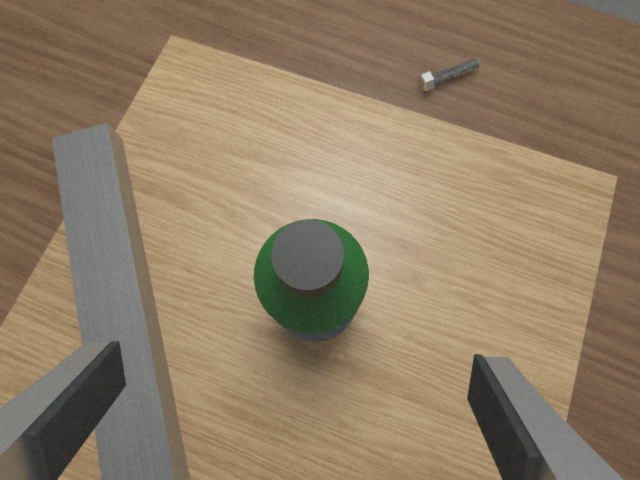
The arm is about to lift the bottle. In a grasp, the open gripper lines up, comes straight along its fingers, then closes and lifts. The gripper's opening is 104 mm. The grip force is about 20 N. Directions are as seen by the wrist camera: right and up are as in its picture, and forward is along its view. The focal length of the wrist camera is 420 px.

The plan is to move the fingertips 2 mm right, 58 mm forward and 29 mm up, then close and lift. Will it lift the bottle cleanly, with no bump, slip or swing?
Yes
